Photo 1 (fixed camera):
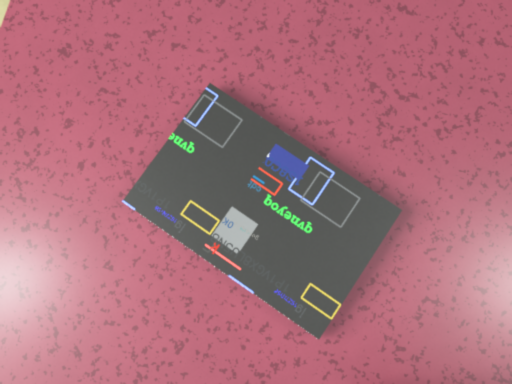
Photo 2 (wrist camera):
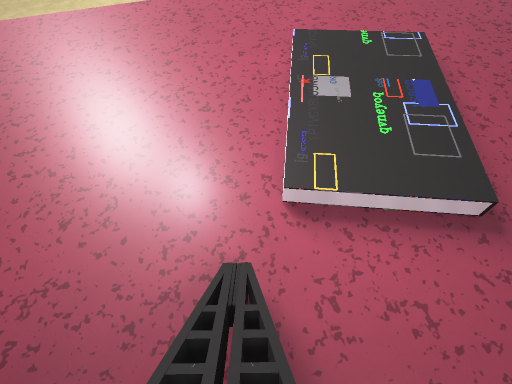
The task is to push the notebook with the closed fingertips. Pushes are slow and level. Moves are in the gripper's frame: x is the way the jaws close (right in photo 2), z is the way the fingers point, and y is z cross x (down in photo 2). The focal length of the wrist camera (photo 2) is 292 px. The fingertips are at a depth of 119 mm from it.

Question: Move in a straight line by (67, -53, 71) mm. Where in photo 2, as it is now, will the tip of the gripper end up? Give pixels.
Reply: (356, 119)

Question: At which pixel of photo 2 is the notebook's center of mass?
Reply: (366, 101)

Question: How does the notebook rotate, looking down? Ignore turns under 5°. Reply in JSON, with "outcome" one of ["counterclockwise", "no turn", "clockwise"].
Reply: {"outcome": "no turn"}

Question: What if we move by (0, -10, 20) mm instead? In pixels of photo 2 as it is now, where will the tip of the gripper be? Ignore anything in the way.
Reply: (239, 227)

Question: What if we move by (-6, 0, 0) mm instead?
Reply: (223, 272)

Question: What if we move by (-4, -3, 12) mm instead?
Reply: (230, 250)
